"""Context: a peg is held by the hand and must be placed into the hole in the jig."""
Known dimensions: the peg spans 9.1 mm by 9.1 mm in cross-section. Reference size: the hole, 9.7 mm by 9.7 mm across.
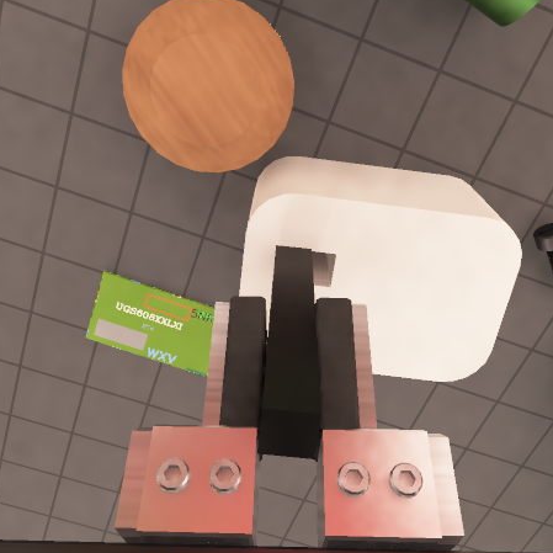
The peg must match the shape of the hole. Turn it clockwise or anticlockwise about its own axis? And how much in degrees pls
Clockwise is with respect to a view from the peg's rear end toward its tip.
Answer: 1 deg clockwise
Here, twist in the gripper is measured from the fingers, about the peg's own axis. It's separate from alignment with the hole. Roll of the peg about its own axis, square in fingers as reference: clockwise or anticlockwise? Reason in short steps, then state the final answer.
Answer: Across its tip, its midline runs from (274, 261) to (309, 265)
Square in the fingers, that would run from (274, 262) to (309, 263)
So it's rolled about 5° clockwise
Answer: Clockwise
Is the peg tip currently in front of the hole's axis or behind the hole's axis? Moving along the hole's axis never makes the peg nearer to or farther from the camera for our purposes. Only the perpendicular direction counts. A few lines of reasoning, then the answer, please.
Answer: Tip at (292, 263), hole at (315, 268)
Gap along the axis ≈ 2.0 mm
Pushed straight in, it lands at (292, 260)
Its miss has a component of 9.4 px toward the viewer
Scale that way ≈ 3.48 px/mm
Offset = 9.4 / 3.48 = 2.7 mm
Answer: In front
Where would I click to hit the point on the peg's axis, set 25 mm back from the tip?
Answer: (291, 310)
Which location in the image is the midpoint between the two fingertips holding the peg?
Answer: (290, 318)
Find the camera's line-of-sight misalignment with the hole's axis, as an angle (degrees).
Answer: 25
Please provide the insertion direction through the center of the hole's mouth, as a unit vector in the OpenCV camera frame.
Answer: [0.03, -0.42, 0.91]
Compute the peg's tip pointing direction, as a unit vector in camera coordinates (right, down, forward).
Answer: [0.03, -0.42, 0.91]
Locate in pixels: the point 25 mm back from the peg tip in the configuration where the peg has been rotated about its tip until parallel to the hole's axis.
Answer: (291, 310)
